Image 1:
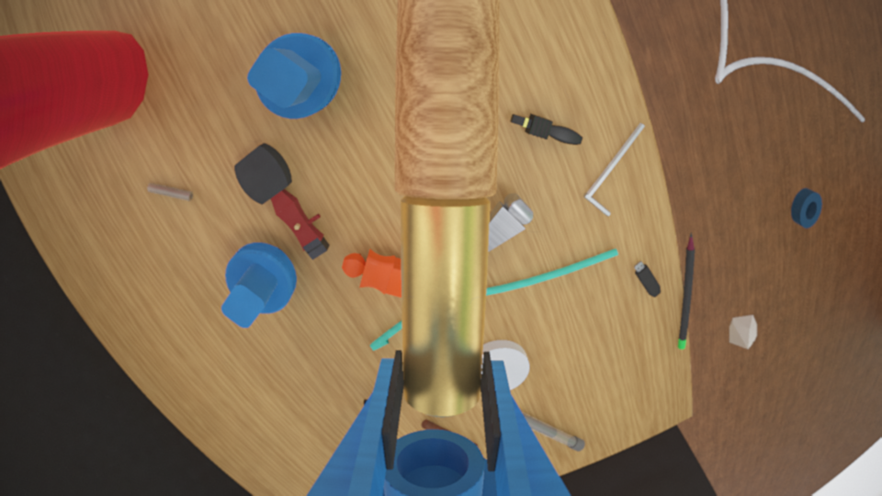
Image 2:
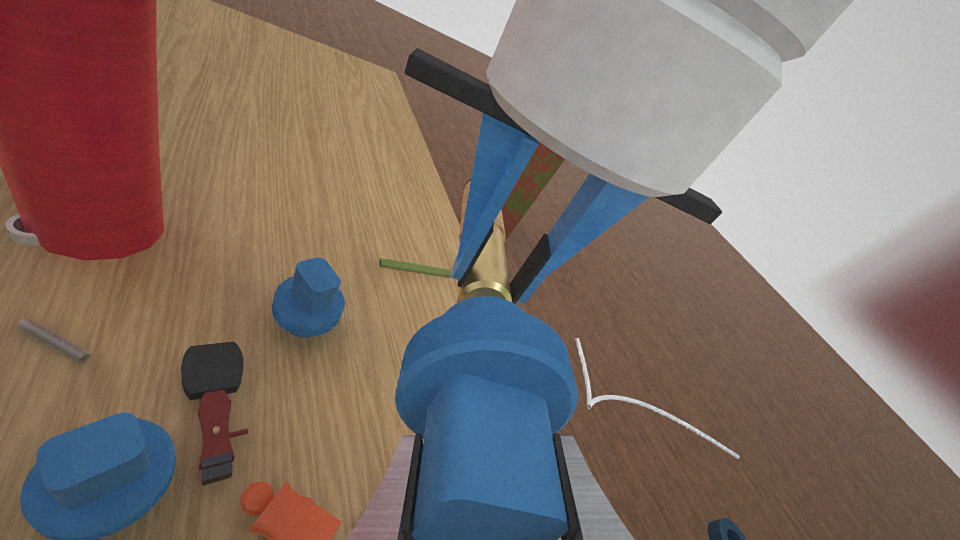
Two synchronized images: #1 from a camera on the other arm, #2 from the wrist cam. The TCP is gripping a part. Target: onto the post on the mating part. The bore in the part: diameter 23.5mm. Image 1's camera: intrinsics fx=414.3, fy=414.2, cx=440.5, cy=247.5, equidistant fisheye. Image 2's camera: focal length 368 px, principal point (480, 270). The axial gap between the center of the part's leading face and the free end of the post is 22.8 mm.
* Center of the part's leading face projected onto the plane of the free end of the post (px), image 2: (483, 295)
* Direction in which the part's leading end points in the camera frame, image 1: [0.00, -0.96, -0.29]
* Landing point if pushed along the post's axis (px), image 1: (433, 407)
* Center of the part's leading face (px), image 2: (484, 332)
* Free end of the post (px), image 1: (441, 398)
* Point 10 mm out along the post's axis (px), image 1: (441, 423)
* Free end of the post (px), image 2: (484, 306)
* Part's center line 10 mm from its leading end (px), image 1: (433, 481)
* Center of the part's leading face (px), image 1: (432, 461)
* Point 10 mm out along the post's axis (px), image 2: (484, 321)

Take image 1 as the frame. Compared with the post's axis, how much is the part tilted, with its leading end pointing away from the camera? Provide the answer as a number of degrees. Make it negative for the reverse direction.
-2

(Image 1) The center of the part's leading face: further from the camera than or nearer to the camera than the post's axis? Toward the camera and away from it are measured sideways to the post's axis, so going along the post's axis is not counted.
Nearer

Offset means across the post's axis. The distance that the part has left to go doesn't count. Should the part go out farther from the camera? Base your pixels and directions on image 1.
Yes

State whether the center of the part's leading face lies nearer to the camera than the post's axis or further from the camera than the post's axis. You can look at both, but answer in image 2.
Nearer
